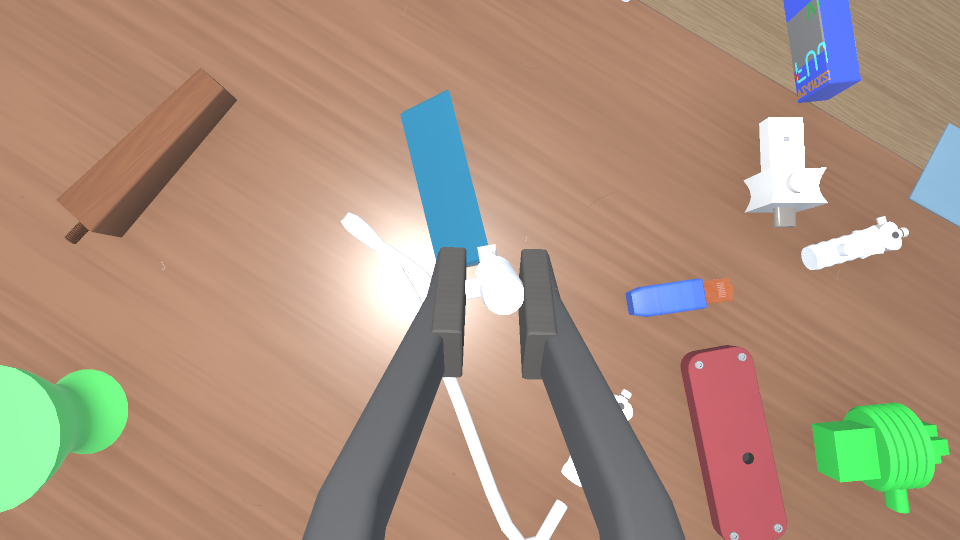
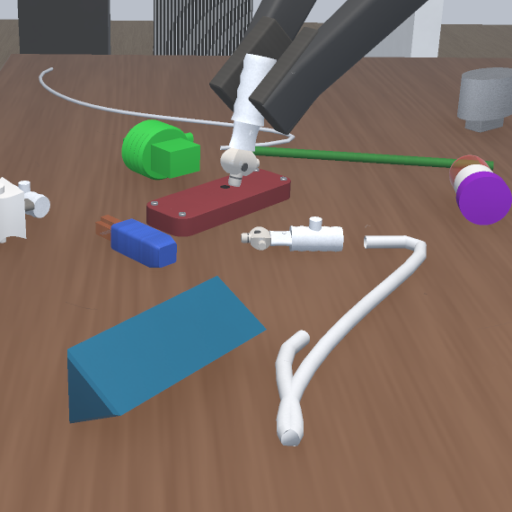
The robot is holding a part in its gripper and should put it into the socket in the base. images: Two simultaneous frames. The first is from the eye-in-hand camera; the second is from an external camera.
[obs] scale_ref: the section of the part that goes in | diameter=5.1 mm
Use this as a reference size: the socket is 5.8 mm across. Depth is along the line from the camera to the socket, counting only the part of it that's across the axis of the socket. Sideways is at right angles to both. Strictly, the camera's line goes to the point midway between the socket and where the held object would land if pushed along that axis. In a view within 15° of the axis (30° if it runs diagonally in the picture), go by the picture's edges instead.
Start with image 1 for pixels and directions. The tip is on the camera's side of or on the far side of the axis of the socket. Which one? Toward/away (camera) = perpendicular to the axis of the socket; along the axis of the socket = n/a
camera's side

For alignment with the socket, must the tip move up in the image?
no

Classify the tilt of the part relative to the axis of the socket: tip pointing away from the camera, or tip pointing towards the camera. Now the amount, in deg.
towards, 11 degrees

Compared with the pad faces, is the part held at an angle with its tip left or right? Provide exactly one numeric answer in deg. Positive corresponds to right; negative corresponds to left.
-5

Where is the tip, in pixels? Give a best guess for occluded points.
[486, 259]

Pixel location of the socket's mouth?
[748, 458]

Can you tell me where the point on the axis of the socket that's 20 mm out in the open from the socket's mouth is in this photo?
[770, 471]

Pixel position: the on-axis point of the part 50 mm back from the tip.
[503, 293]

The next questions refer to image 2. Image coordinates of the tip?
[233, 185]

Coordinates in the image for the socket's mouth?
[225, 186]

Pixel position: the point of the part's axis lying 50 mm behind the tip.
[260, 61]

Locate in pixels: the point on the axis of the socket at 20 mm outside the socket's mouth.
[226, 154]

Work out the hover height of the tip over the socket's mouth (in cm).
5.88 cm

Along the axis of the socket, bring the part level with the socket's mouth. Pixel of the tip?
[229, 317]

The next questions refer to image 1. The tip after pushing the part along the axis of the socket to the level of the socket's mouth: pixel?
[485, 269]

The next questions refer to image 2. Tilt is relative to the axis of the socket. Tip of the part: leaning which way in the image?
Left

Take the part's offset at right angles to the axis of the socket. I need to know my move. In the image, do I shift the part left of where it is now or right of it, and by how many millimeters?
Left of it, 4.1 mm

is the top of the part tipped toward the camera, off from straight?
no

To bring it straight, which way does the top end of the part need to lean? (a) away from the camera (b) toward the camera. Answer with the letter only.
b
